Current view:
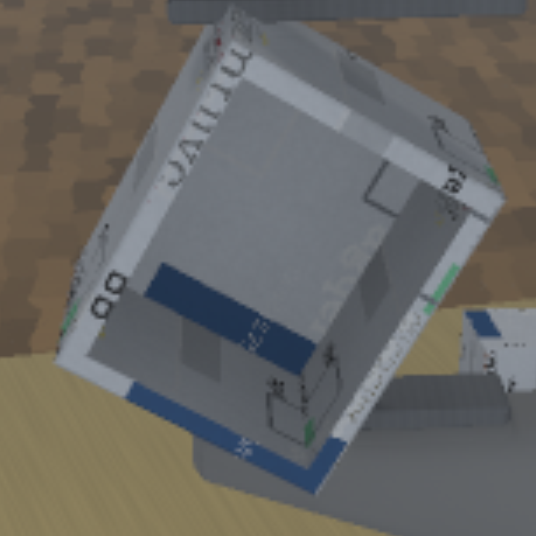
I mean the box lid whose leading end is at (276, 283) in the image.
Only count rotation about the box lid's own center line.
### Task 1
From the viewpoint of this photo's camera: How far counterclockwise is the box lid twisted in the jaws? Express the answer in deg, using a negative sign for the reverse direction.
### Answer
-31
